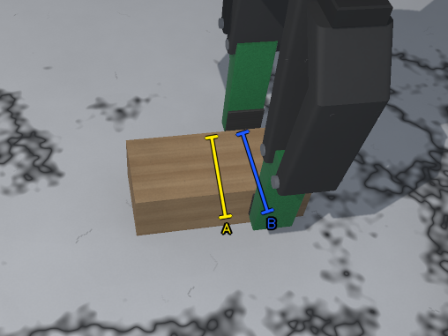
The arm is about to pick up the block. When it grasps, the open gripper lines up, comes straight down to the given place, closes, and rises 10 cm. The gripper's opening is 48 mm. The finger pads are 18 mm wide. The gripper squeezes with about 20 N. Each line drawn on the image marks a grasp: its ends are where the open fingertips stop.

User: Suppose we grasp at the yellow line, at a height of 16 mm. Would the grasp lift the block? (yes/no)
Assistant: yes
